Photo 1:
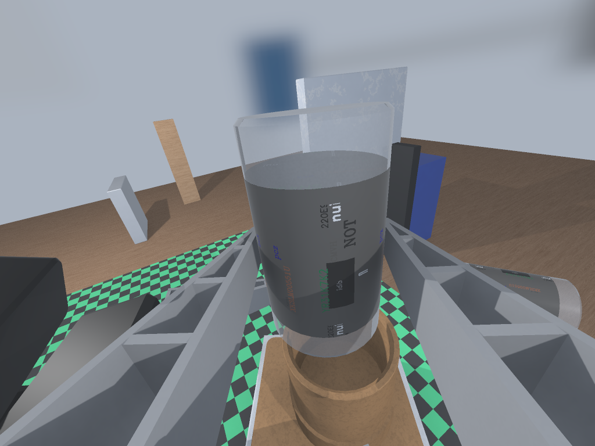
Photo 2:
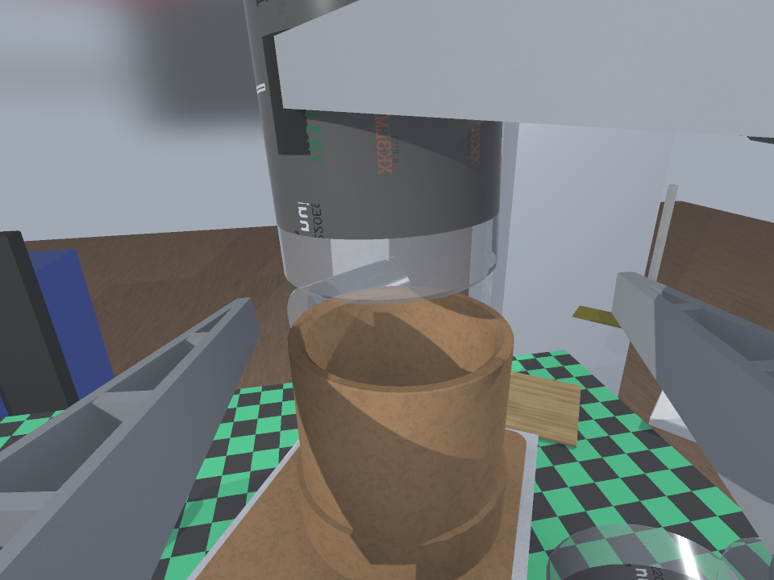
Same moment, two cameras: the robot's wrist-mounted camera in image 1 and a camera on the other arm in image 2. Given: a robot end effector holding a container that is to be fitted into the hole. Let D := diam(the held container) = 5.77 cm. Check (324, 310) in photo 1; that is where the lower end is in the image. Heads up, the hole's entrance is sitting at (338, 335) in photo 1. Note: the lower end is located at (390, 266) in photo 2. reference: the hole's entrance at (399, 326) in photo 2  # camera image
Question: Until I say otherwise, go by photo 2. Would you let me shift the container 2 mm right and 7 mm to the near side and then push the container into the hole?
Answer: No. That move goes the wrong way. Swing the container's rear end 2 deg right, pivoting on its lower end. Move the container 2 mm right and 7 mm to the far side. Then slide it straight in.
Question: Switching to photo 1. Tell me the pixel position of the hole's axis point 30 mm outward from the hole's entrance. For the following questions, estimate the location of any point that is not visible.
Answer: (337, 300)
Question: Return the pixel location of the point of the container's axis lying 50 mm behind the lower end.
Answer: (319, 234)
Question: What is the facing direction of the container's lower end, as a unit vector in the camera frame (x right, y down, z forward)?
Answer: [0.10, 0.89, 0.45]
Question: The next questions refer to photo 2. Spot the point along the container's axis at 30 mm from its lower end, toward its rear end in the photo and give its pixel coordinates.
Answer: (384, 154)
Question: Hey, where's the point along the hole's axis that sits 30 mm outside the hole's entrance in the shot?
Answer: (399, 233)
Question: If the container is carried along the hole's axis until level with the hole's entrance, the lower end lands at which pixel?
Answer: (391, 337)
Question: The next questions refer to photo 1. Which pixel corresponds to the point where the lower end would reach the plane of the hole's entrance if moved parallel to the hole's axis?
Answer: (326, 335)
